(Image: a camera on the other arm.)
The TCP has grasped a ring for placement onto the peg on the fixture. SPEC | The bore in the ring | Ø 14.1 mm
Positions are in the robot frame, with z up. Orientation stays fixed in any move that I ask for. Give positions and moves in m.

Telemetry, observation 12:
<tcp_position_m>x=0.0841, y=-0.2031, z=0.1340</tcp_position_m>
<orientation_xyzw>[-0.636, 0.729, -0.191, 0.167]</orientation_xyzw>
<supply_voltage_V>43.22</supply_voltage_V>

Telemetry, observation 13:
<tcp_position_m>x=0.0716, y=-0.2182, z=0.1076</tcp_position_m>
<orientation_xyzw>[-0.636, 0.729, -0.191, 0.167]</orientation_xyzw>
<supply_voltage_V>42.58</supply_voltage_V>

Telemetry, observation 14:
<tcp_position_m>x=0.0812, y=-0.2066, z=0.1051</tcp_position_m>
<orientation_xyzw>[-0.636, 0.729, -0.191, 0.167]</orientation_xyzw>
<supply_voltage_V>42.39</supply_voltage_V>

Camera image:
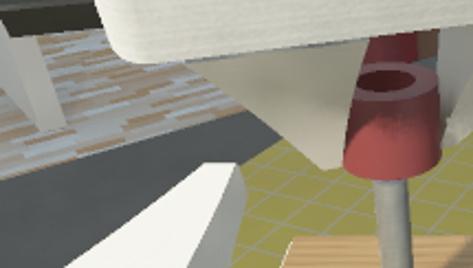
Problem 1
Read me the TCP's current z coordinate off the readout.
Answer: 0.1051
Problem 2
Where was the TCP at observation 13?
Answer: x=0.0716, y=-0.2182, z=0.1076
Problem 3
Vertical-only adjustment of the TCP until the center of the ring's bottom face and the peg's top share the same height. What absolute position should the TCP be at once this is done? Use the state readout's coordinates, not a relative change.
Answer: x=0.0812, y=-0.2066, z=0.0990
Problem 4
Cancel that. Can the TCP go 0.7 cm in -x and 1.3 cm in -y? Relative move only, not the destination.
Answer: x=-0.0070, y=-0.0130, z=0.0000
